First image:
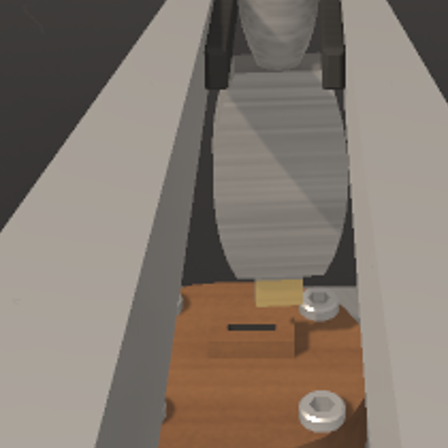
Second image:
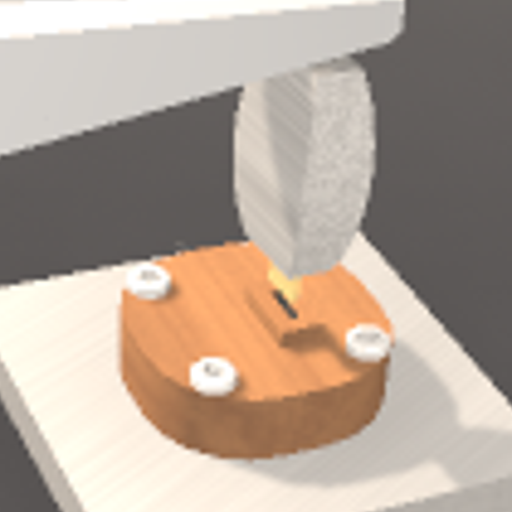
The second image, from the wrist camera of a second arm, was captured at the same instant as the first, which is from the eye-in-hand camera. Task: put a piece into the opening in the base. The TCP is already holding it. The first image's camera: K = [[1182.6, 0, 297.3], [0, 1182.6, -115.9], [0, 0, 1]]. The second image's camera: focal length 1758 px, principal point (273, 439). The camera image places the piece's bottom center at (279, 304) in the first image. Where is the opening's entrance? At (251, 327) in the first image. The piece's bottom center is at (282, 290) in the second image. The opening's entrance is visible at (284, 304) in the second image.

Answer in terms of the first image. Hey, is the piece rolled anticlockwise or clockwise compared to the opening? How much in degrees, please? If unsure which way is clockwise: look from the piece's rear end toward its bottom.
4.6 deg anticlockwise
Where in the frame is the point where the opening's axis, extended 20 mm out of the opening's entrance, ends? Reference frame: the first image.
(250, 177)
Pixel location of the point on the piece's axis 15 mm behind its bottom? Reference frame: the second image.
(298, 176)
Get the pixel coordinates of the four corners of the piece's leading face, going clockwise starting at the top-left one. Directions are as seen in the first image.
(255, 303), (302, 301), (303, 305), (255, 307)
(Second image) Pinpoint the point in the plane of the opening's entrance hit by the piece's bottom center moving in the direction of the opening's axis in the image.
(279, 323)
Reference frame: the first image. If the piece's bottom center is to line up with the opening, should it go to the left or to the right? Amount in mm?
3.3 mm left
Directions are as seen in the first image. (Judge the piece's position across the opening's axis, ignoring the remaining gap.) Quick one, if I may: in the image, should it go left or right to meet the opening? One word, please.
left
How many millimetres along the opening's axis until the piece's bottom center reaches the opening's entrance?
4.7 mm
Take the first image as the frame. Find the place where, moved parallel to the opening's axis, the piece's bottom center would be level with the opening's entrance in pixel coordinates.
(279, 338)
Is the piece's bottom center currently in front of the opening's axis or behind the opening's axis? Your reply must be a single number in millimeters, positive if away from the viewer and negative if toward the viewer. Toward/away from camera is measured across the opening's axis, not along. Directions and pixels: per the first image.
-2.3
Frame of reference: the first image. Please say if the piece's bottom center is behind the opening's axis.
no
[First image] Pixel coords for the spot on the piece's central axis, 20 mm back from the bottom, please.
(278, 145)
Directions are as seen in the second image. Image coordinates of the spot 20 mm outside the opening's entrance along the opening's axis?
(298, 157)
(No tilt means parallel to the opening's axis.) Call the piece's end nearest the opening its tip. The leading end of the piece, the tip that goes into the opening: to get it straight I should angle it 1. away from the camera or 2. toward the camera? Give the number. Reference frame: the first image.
1
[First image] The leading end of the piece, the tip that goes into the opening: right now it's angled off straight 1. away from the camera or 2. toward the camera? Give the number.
2
